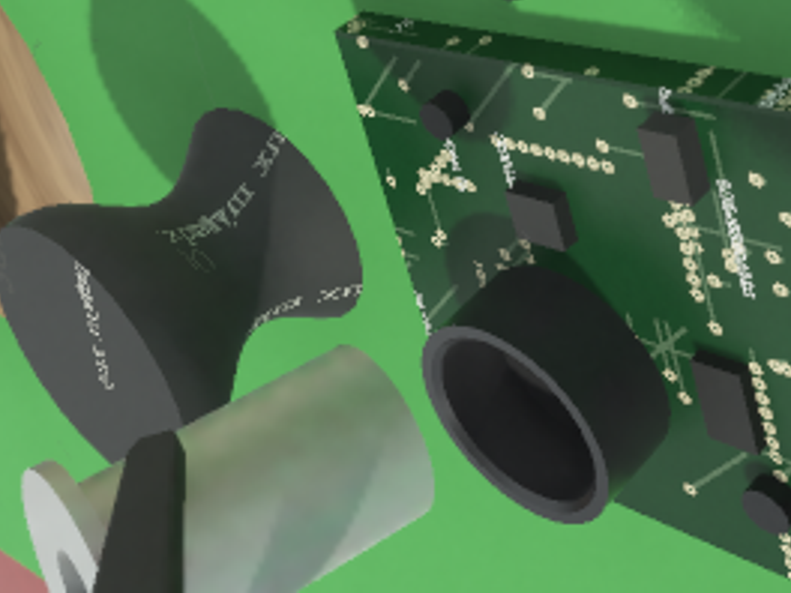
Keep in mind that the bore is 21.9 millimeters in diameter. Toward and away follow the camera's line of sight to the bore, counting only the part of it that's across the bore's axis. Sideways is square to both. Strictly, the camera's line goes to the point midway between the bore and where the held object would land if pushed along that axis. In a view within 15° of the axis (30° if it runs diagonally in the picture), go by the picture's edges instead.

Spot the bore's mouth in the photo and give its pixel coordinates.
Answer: (510, 425)
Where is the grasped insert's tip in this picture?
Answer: (378, 428)
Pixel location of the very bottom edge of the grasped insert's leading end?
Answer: (427, 512)
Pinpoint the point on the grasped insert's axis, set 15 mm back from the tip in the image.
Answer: (252, 500)
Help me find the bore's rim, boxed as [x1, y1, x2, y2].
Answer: [436, 343, 589, 506]
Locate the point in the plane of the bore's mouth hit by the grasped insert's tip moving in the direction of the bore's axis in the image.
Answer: (515, 299)
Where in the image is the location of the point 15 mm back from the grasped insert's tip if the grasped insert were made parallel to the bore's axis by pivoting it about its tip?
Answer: (274, 528)
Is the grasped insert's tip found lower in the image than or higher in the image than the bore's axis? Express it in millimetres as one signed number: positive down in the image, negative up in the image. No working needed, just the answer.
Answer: -9.1
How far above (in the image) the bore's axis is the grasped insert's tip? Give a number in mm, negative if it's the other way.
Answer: 9.1
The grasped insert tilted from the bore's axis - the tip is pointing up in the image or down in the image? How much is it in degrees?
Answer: 12° down
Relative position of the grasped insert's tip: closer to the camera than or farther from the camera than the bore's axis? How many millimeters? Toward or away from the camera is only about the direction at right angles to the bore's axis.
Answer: 19.0 mm closer
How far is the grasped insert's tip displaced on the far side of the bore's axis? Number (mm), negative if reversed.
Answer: -19.0
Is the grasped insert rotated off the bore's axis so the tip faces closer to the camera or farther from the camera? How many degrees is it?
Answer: 3° closer
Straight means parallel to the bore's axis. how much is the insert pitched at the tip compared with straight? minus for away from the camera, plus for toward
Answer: +3°
